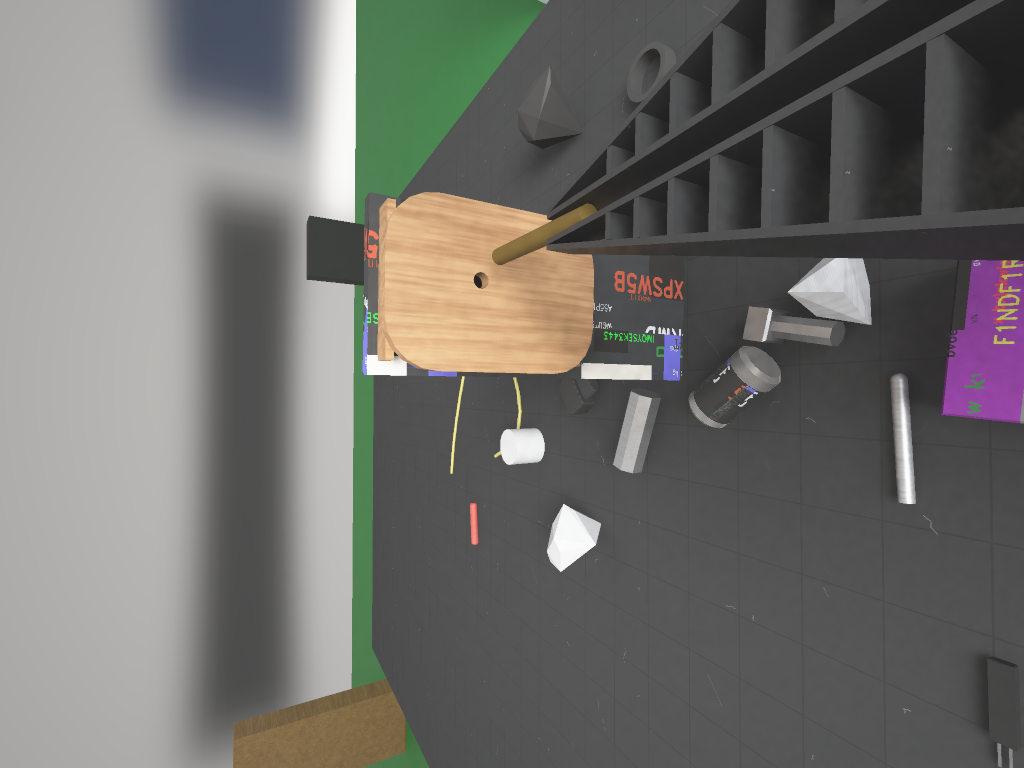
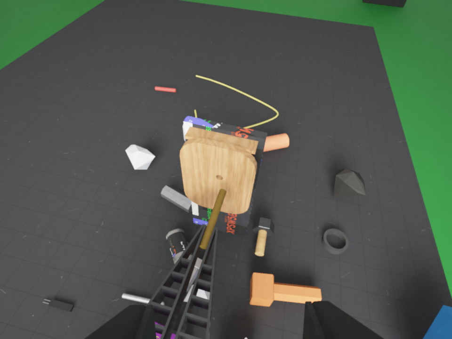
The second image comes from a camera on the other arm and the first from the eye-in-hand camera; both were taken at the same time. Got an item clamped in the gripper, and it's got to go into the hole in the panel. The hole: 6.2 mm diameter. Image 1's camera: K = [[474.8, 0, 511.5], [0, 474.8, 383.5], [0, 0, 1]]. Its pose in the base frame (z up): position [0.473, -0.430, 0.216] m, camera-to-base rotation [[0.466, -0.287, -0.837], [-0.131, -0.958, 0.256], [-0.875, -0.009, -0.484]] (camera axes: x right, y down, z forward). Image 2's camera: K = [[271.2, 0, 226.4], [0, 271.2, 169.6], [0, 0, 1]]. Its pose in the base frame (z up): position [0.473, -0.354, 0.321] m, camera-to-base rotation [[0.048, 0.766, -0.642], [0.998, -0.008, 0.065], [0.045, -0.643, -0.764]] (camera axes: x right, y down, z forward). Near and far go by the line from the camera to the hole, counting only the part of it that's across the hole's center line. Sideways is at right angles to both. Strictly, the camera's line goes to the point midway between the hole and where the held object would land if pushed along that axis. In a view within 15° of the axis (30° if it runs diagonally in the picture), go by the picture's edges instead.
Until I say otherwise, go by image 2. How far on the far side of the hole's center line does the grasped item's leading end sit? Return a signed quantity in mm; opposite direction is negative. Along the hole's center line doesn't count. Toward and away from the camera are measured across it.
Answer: 0.3

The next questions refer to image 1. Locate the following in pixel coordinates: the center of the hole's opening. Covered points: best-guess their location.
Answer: (481,280)

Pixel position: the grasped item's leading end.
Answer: (499,256)

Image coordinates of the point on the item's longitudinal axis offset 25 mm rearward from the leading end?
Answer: (536,239)

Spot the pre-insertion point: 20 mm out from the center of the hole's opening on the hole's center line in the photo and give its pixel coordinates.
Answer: (506,270)

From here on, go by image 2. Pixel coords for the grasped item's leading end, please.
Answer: (222,191)

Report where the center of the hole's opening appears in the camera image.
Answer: (219,177)

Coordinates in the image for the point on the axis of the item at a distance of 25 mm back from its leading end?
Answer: (214,216)

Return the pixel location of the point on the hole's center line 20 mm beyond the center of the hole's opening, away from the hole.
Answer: (212,195)

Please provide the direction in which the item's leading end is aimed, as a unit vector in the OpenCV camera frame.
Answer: [0.26, -0.73, 0.63]

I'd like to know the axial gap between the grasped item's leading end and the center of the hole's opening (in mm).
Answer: 11.8

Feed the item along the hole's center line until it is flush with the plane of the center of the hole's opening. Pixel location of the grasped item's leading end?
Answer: (226,180)

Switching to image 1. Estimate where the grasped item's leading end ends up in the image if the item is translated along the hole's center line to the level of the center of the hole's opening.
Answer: (485,263)
